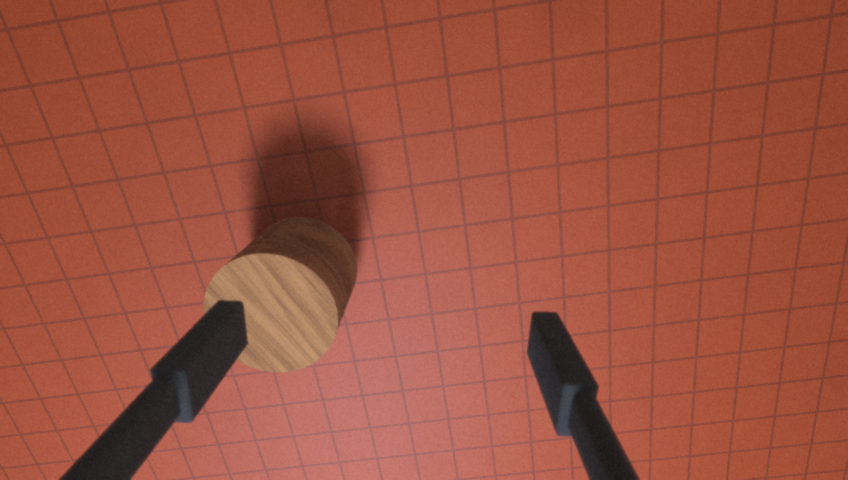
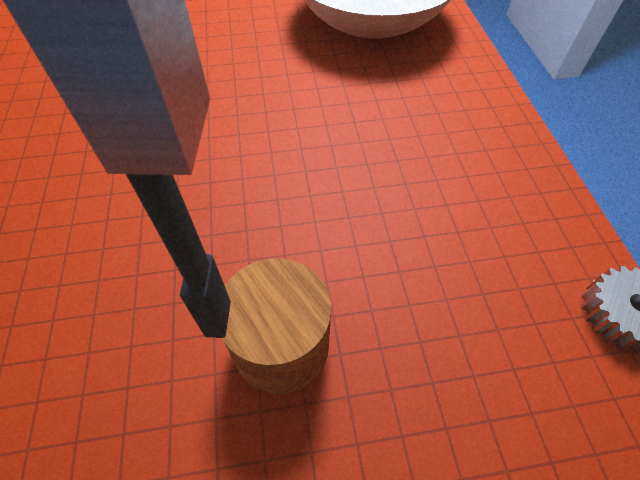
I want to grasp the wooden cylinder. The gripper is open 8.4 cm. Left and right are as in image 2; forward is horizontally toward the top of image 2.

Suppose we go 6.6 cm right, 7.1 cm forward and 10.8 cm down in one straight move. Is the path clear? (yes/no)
no
